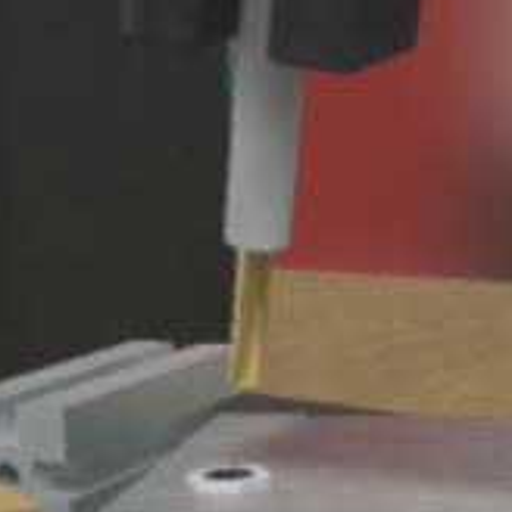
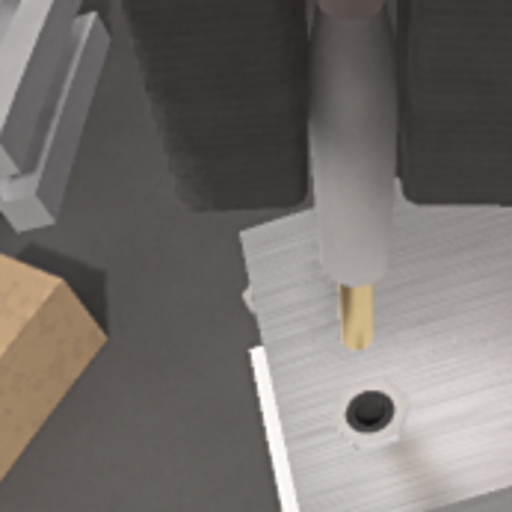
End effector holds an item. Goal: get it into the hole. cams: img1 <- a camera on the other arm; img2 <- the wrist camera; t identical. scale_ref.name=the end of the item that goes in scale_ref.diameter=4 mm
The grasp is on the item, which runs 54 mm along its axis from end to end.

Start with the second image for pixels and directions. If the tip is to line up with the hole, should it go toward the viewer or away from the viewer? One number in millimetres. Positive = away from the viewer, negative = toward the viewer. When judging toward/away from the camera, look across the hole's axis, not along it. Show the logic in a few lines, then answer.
The second image: tip at (357, 337), hole at (369, 411)
The first image: tip at (245, 384), hole at (228, 474)
Let g be the gap along the axis, d the offset away from the second image's camera, and s the offset to the right in the second image
s ≈ 1.8 mm
In the second image it looks 9.0 mm out along the axis: 0.54 g + 0.84 d - 0.01 s = 9.0
In the first image it looks 10.8 mm out along the axis: 0.97 g + 0.23 d - 0.05 s = 10.8
Solving: g = 10.2 mm, d = 4.2 mm
Answer: -4.2
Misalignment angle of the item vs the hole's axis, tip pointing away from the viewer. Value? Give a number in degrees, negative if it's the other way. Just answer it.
11
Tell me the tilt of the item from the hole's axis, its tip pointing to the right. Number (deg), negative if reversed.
-9
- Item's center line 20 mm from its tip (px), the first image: (258, 223)
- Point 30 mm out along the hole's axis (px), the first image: (216, 222)
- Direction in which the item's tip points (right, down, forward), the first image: [-0.06, 0.86, 0.50]
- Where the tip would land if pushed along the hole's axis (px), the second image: (373, 382)
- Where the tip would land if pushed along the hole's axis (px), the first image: (249, 466)
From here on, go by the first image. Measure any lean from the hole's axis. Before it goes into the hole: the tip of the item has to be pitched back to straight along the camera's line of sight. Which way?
Toward the lens
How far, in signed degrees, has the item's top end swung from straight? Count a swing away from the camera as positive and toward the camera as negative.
-12°
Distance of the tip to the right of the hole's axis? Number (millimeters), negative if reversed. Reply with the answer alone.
2.5
